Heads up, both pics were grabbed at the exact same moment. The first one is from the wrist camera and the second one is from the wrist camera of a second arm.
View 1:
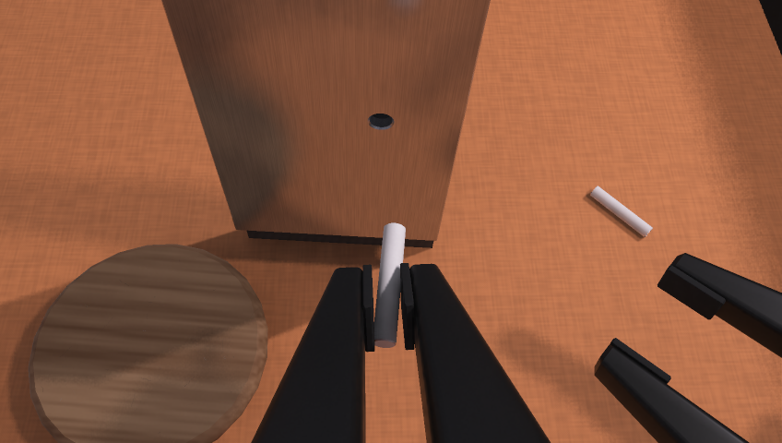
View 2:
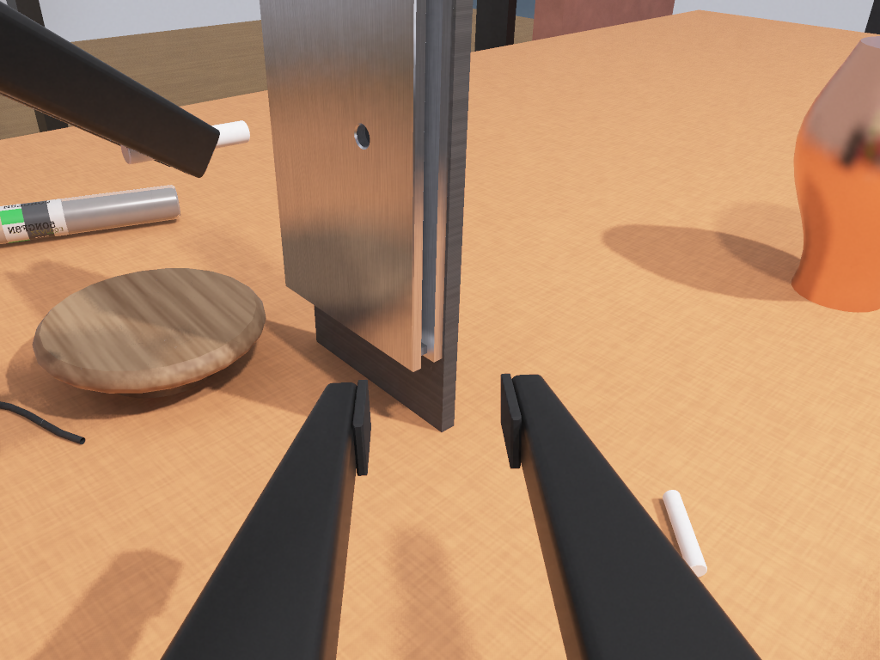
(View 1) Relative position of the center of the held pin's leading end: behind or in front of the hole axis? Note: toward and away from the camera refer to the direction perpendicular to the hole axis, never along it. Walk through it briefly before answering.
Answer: View 1: tip at [394, 227], hole at [380, 121]
View 2: tip at [245, 131], hole at [361, 136]
Let g be the gap along the axis, d the offset away from view 1's camera, and s the offset to the right in view 1
s ≈ 5.2 mm
In view 1 it looks 26.4 mm out along the axis: 0.79 g + 0.61 d - 0.01 s = 26.4
In view 2 it looks -7.6 mm across the axis (down is positive): 0.94 d + 0.34 s = -7.6
Solving: g = 41.2 mm, d = -10.0 mm
Final answer: In front
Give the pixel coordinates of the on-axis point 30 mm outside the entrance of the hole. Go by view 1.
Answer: [375, 209]
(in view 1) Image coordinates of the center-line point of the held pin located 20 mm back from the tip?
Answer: [388, 300]
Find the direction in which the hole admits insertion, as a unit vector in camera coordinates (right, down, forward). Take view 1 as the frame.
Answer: [0.04, -0.87, 0.49]
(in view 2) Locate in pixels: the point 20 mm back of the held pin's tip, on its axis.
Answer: [170, 144]
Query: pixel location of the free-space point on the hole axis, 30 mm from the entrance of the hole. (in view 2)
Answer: [275, 155]
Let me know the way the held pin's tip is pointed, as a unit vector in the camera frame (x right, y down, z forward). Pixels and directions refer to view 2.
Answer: [0.77, -0.31, 0.55]
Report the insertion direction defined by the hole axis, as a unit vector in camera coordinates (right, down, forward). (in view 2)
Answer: [0.74, -0.33, 0.58]
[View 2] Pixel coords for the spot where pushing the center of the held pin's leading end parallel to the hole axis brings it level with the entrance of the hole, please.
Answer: [371, 106]
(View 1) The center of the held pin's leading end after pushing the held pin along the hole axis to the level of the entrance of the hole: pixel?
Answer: [400, 101]
